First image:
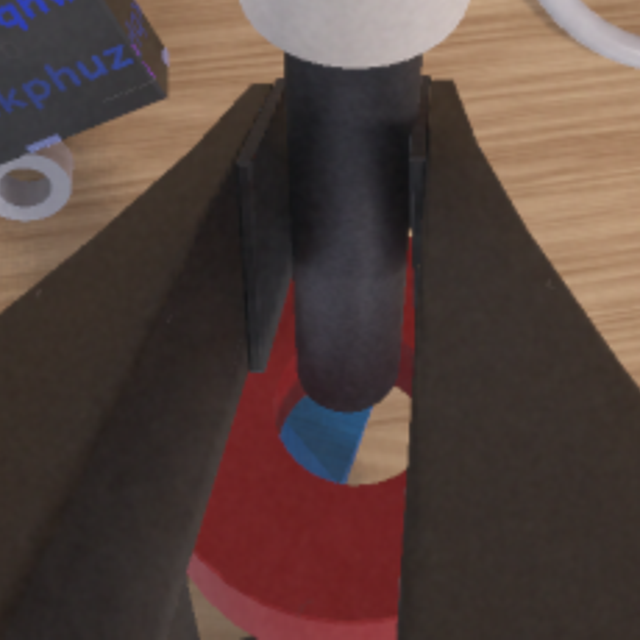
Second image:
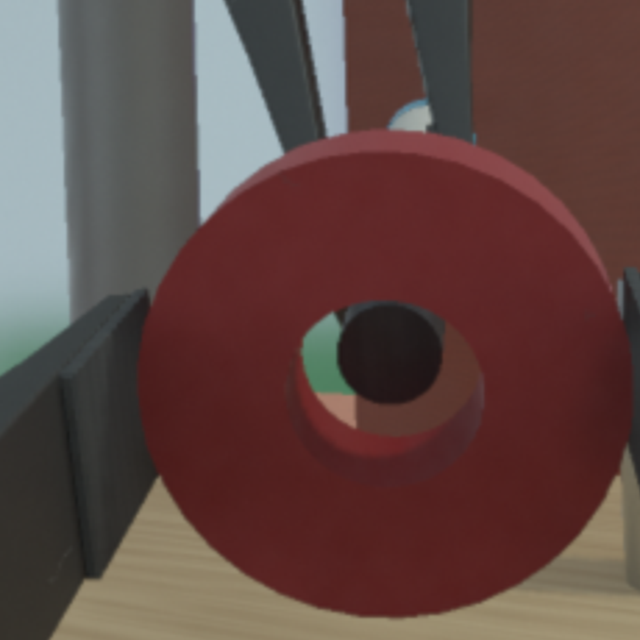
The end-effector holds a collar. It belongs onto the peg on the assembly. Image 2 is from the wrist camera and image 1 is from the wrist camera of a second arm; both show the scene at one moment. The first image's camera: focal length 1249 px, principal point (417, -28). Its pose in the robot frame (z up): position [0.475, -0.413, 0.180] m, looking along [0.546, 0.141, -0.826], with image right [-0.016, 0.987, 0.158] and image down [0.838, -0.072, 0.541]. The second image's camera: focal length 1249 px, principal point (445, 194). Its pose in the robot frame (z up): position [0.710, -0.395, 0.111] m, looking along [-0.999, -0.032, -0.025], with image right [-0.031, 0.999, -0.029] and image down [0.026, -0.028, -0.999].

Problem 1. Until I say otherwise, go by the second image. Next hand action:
It's lined up and straight, so guide it straight on.
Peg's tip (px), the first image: (348, 363)
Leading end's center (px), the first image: (357, 403)
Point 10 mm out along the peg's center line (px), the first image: (347, 408)
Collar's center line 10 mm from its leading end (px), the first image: (356, 444)
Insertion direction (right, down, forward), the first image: [0.05, -0.71, -0.70]
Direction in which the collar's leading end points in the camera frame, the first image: [0.05, -0.71, -0.70]
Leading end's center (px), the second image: (392, 351)
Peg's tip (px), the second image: (389, 355)
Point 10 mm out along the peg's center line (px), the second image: (382, 392)
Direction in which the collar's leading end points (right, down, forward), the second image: [0.02, -0.22, 0.97]
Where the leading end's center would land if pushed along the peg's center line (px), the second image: (396, 335)
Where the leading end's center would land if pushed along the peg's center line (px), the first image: (357, 381)
